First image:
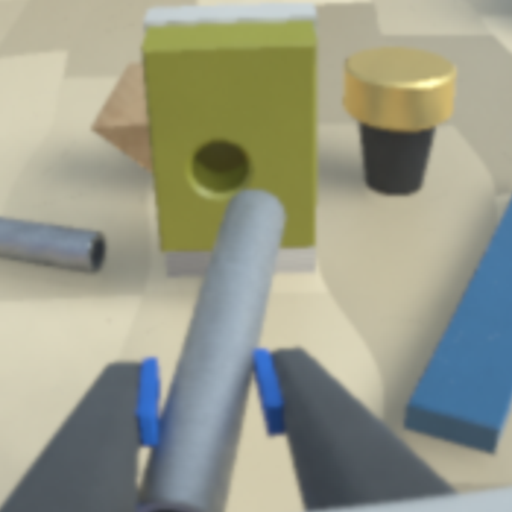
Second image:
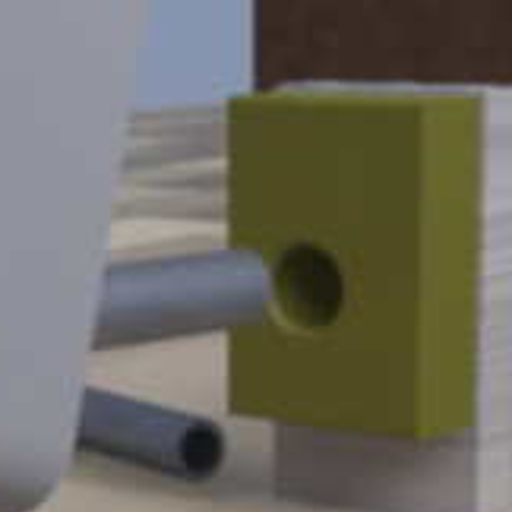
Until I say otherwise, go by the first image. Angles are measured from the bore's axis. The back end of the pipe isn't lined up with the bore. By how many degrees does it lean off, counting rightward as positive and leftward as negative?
-8.2°
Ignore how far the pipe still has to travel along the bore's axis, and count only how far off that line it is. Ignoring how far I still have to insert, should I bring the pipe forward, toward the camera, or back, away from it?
I should bring it back.
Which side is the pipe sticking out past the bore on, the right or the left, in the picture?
right
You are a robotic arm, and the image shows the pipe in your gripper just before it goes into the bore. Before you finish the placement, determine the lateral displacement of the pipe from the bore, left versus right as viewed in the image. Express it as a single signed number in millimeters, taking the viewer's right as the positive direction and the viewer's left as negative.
+7.6 mm
